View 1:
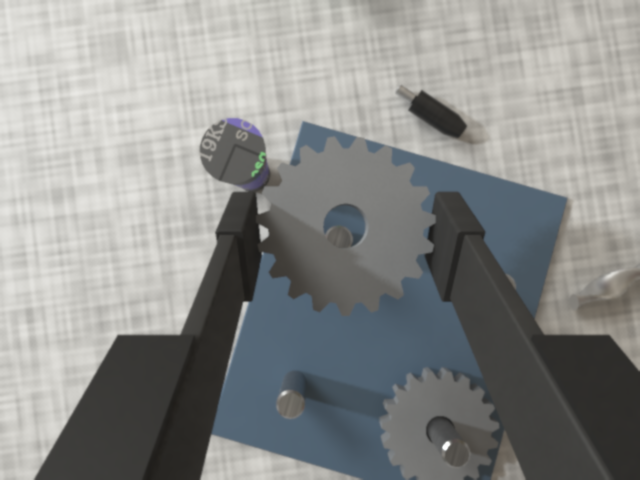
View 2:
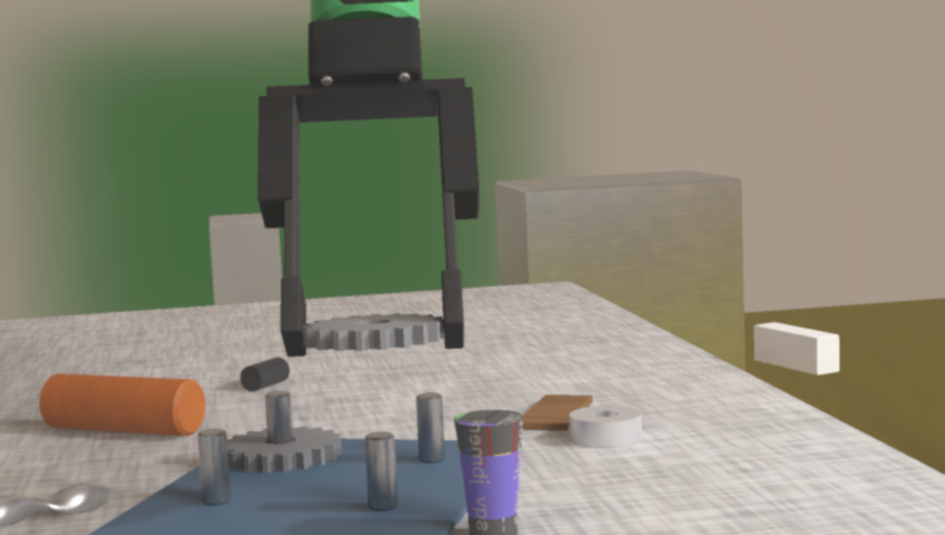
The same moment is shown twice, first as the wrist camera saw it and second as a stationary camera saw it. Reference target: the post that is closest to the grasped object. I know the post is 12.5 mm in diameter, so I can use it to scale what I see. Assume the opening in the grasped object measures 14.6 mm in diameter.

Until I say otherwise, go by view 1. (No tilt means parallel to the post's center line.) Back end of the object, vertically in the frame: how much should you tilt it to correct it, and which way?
3°, up
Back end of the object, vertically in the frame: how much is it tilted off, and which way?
3°, down
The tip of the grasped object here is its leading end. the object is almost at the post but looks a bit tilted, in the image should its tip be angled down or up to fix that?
its tip should be angled down.
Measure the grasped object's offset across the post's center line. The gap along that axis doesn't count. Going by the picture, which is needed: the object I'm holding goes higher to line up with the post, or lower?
lower
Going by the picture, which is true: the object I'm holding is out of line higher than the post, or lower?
higher
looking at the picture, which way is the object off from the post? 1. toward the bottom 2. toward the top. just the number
2
